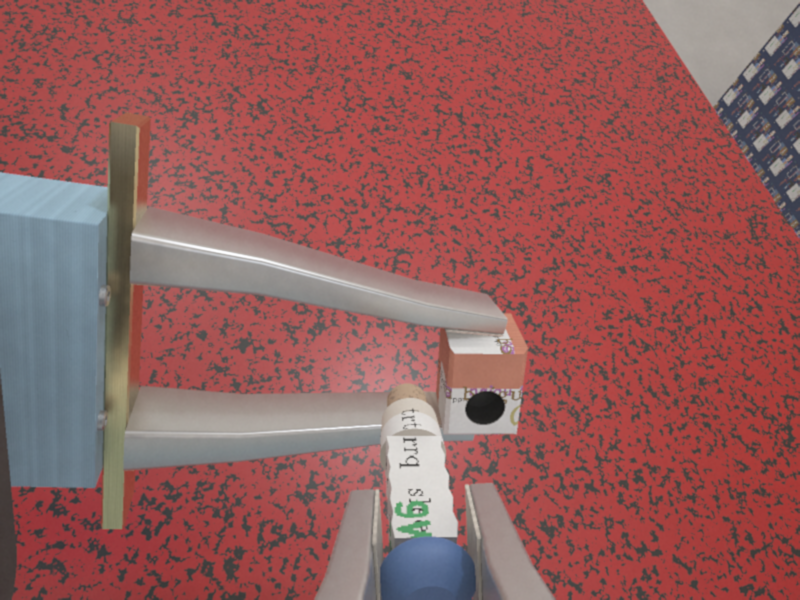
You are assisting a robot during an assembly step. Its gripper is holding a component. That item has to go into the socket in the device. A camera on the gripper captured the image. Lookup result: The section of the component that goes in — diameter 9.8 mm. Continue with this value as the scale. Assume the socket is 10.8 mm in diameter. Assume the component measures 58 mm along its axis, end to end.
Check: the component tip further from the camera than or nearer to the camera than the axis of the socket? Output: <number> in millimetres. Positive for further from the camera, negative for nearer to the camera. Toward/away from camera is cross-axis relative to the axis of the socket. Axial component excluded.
-16

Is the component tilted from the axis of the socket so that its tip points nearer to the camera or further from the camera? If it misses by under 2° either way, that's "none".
none
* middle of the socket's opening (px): (485, 408)
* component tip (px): (406, 399)
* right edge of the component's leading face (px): (424, 395)
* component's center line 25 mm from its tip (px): (414, 466)
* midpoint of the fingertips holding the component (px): (424, 530)
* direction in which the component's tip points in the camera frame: [-0.06, -0.42, 0.90]
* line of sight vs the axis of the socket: 35°
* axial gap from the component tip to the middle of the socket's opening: 12 mm
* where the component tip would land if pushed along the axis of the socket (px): (404, 374)
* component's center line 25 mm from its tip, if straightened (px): (412, 464)
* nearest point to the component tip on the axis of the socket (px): (493, 434)
